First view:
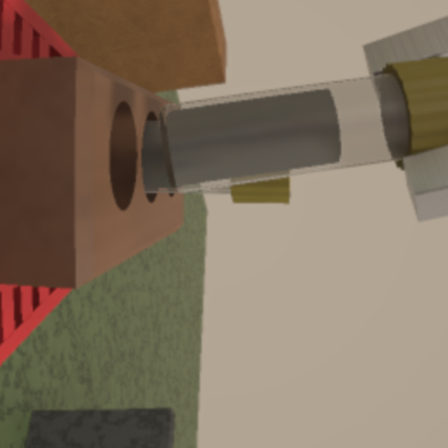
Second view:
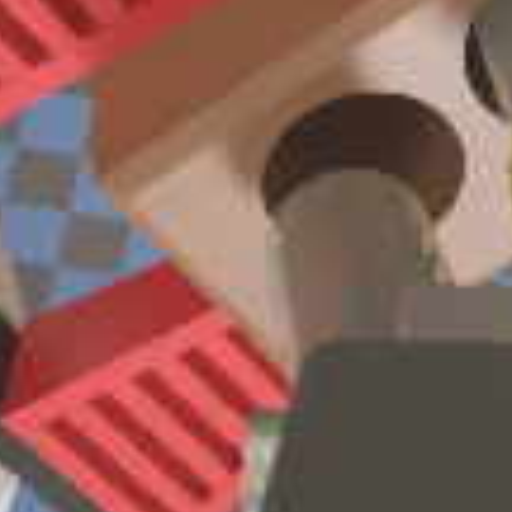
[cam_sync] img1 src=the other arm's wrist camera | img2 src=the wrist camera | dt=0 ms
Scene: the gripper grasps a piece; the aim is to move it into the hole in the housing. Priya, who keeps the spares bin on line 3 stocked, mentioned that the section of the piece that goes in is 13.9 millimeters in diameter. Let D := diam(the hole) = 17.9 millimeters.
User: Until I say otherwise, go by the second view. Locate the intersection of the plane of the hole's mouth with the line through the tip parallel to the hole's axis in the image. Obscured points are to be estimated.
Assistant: [334, 186]

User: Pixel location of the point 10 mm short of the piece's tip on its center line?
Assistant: [365, 302]

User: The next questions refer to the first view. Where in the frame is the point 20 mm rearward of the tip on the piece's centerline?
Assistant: [293, 131]

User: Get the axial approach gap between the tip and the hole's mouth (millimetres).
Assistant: 7

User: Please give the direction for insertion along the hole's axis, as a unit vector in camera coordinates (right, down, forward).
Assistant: [-0.99, -0.01, 0.13]

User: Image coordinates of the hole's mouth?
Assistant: [124, 155]

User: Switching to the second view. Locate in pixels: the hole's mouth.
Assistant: [364, 177]

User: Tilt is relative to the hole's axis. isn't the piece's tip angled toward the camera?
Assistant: no

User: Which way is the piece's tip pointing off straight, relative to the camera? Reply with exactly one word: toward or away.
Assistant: away

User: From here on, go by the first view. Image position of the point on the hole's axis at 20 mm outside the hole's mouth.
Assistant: [247, 156]

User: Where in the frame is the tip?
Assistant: [166, 149]

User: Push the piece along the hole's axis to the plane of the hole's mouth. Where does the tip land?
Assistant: [120, 149]

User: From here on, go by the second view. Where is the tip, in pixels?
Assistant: [346, 241]

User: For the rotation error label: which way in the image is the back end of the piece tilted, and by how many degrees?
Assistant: Right, 2°

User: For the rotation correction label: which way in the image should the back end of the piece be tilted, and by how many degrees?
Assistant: Left, 2°

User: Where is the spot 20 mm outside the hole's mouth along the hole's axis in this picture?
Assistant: [403, 335]

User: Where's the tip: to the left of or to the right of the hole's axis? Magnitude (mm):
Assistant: 3 mm left

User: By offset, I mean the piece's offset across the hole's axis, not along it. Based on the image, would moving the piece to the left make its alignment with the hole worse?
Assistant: Yes

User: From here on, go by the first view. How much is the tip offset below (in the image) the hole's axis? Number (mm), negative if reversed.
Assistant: -1

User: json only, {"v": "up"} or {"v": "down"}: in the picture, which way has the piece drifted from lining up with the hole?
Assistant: {"v": "up"}

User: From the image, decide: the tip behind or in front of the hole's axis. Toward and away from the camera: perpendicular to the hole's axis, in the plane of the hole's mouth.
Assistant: in front

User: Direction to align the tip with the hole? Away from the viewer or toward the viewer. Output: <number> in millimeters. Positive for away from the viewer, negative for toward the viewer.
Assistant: 2
